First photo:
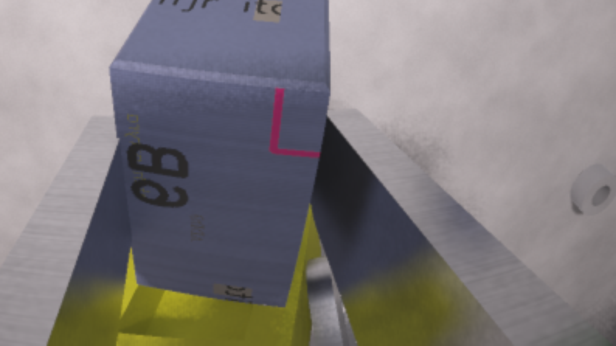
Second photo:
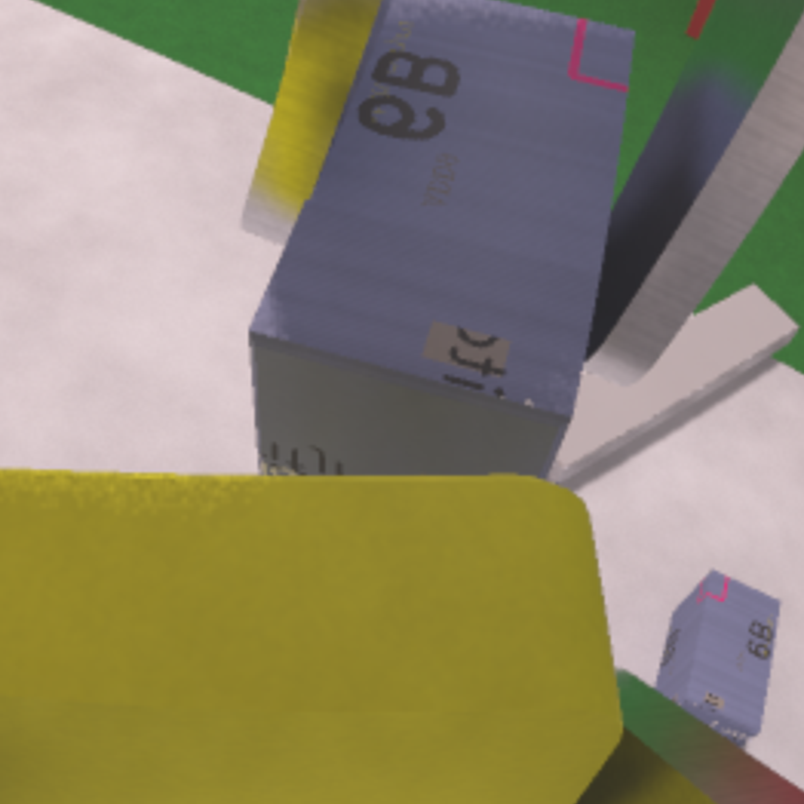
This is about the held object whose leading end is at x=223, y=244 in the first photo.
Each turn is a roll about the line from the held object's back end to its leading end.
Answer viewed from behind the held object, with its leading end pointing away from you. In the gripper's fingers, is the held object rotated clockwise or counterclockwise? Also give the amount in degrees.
clockwise, 13°
